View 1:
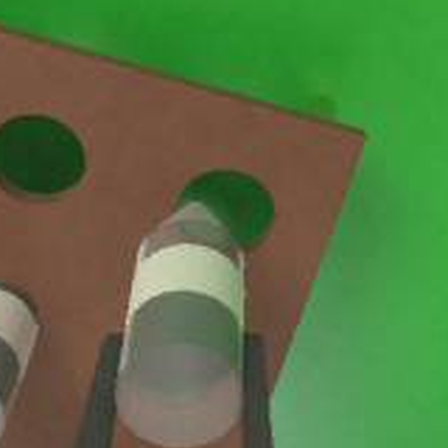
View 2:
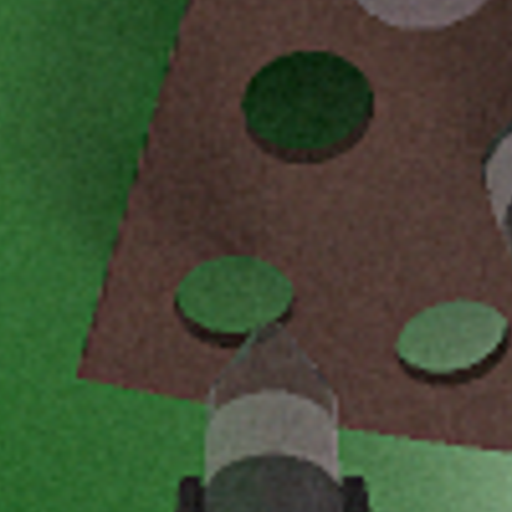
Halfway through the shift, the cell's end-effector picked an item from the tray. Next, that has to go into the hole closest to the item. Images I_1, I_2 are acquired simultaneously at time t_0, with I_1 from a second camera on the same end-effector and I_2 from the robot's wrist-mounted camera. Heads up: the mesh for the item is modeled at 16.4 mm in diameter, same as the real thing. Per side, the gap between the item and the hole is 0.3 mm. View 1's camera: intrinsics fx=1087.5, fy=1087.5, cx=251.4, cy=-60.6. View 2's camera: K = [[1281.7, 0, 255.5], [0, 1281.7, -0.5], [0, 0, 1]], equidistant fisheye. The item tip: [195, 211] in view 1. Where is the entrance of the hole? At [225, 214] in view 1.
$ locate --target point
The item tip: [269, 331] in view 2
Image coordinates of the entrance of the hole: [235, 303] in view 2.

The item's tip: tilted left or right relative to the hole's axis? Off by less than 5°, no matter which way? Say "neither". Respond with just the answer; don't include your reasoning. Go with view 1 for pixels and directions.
neither
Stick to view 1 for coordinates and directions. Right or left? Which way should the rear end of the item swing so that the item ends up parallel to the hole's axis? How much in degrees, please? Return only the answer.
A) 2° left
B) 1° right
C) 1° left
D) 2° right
A
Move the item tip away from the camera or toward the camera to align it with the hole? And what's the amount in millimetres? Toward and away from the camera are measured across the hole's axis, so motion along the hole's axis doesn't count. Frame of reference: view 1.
away, 1.7 mm
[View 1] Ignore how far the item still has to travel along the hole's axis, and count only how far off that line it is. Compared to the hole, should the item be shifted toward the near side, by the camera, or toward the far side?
Toward the far side, 1.7 mm.
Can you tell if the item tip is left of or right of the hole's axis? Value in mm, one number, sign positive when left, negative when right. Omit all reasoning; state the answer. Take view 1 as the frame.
5.0
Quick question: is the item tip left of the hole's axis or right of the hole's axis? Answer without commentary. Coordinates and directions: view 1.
left
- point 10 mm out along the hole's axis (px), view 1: [221, 247]
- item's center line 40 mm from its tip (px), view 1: [180, 380]
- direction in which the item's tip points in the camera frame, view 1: [0.00, -0.31, 0.95]
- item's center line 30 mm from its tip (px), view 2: [272, 488]
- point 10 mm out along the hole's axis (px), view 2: [237, 351]
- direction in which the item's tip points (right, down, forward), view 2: [0.00, -0.42, 0.91]
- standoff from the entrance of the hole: 3.4 mm
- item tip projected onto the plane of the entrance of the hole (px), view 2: [268, 315]
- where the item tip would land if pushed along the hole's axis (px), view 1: [197, 201]
